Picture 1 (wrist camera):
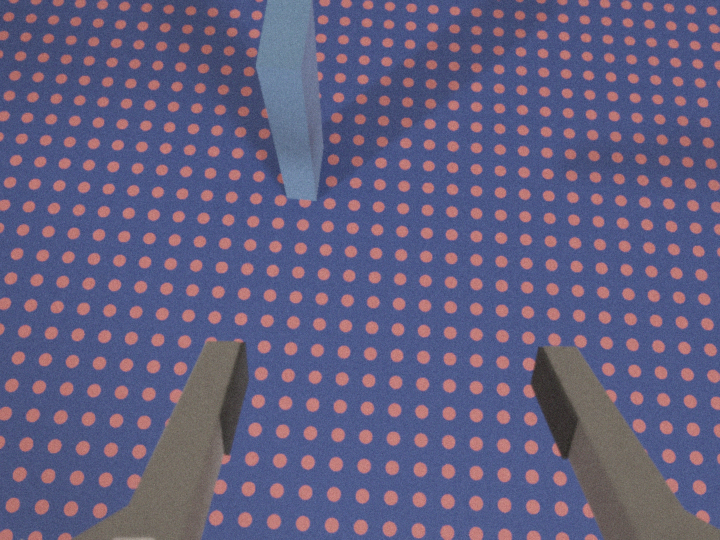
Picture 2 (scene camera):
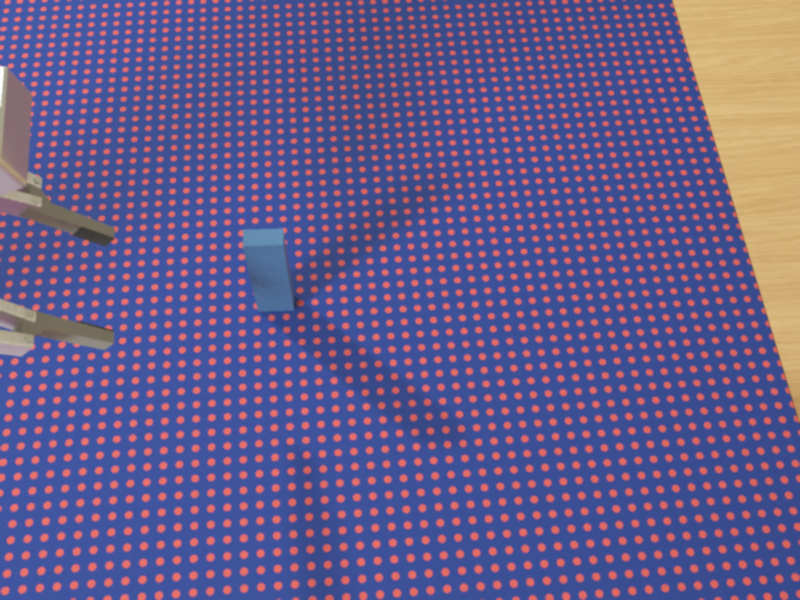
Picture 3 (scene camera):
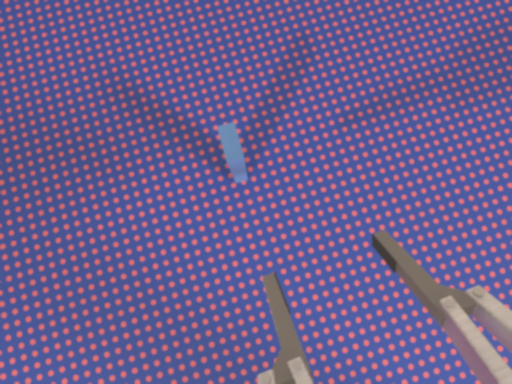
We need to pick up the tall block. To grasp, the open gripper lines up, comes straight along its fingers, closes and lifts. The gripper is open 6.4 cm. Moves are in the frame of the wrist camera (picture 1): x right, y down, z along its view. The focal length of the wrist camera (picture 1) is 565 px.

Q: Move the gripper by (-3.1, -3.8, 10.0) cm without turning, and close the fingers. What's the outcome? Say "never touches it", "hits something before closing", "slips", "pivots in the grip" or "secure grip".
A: never touches it

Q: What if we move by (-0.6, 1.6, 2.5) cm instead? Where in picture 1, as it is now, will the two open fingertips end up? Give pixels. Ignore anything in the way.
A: (242, 407) and (481, 410)

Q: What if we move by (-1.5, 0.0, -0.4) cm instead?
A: (173, 364) and (470, 368)
